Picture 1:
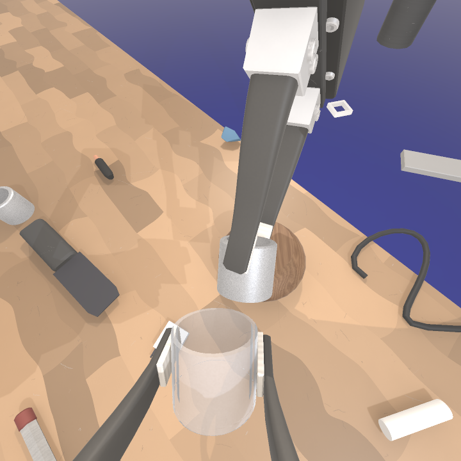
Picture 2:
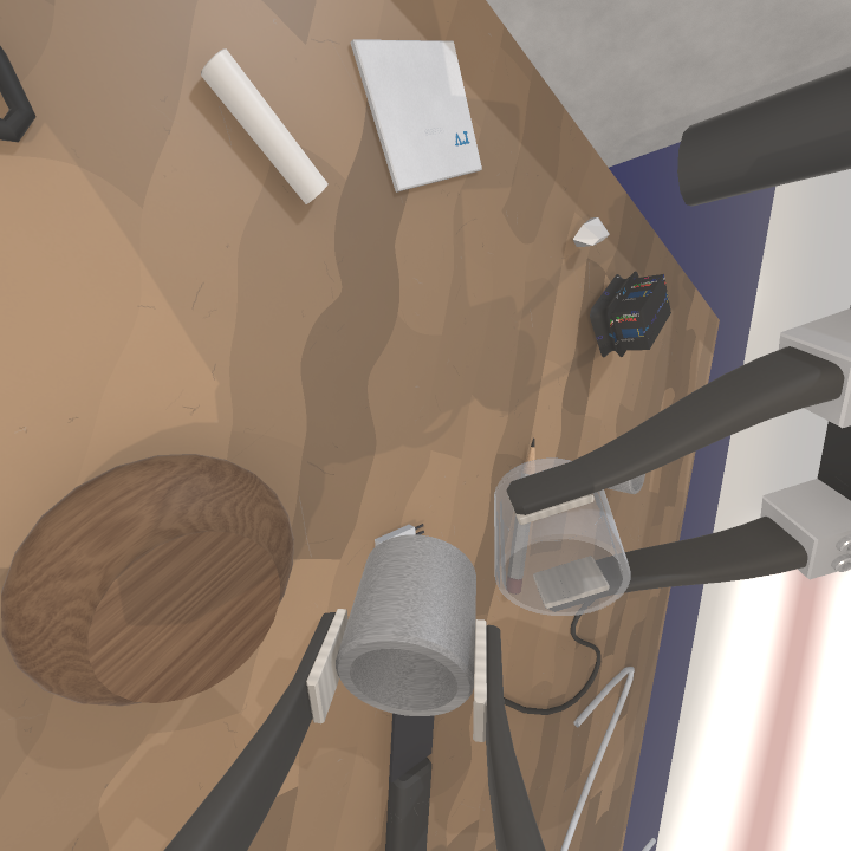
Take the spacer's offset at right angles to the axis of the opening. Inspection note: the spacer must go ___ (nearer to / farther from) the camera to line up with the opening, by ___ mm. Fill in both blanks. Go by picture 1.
Nearer to, 33.1 mm
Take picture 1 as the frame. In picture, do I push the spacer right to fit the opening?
No
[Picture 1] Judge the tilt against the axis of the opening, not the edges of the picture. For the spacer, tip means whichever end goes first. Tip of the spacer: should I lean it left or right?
Right.
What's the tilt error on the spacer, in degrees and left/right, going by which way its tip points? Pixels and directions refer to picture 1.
3.4° left
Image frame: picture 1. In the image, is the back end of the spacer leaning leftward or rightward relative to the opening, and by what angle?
Rightward, 3.4°
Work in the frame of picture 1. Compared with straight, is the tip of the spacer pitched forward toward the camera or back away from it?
The tip is pitched back away from the camera.
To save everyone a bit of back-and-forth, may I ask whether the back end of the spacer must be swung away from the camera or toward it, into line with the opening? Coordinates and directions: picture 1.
Away
